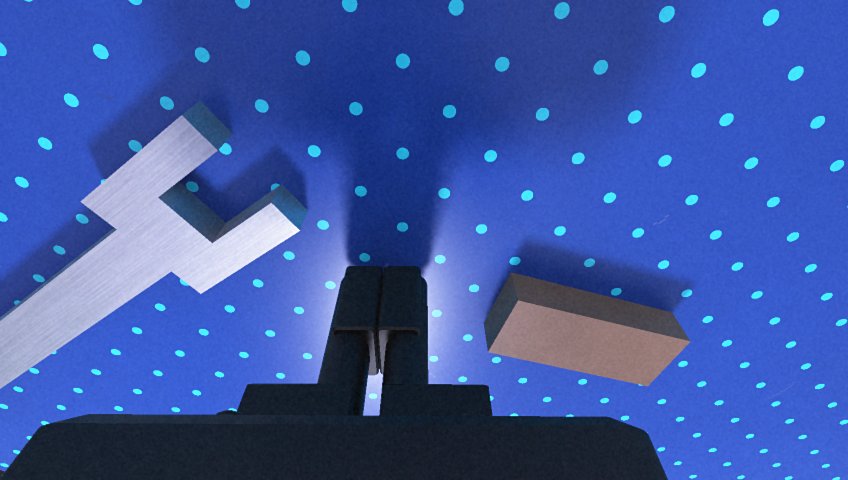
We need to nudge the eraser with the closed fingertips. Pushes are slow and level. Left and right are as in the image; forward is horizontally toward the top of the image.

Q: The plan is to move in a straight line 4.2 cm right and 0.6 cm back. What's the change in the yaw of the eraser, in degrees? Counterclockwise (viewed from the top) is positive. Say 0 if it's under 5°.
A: -9

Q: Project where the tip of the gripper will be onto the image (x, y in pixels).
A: (538, 306)

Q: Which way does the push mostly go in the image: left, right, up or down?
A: right

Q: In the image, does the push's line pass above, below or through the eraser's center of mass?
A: Above it

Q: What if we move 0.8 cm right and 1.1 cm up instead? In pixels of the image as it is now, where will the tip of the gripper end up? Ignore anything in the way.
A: (414, 318)
